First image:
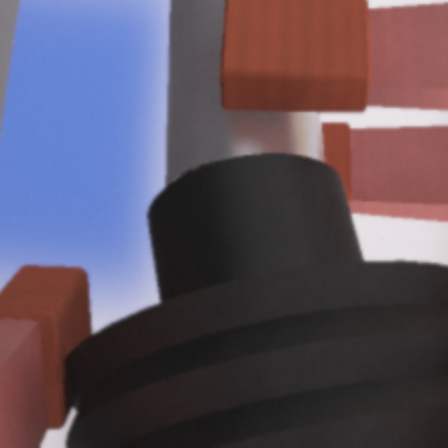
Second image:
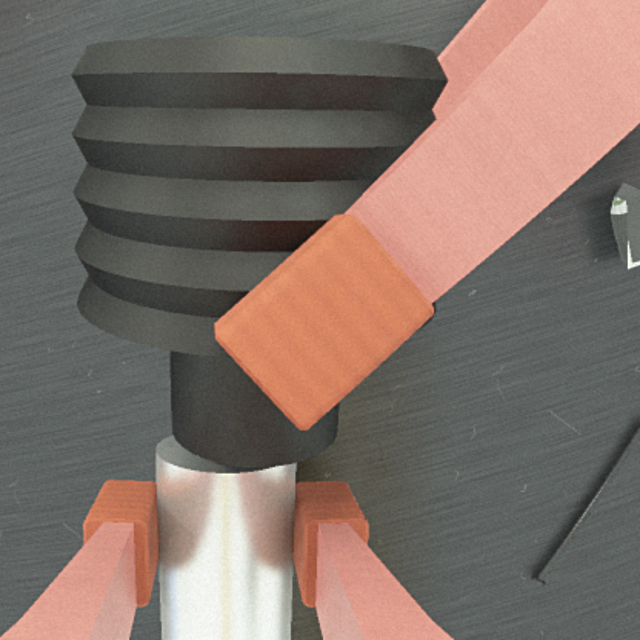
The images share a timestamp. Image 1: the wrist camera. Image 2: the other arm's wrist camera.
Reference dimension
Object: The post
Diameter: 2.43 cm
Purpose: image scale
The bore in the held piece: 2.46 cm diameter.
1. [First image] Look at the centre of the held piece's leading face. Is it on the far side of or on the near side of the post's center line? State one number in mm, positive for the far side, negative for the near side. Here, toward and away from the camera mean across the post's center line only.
-4.9
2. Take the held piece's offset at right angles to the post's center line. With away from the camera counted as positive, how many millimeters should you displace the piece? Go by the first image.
4.9 mm
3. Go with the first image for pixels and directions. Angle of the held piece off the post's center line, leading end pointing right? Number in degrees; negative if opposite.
-9
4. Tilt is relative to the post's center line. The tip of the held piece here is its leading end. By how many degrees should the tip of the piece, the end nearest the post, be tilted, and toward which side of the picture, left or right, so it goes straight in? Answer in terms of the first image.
9° to the right
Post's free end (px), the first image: (246, 198)
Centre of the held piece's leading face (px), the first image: (245, 204)
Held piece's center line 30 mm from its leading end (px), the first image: (288, 400)
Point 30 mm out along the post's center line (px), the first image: (254, 388)
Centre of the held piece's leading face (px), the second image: (254, 428)
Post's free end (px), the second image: (226, 448)
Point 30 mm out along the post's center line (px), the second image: (226, 276)
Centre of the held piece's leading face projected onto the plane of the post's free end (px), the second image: (254, 448)
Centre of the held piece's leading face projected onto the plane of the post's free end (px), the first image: (244, 182)
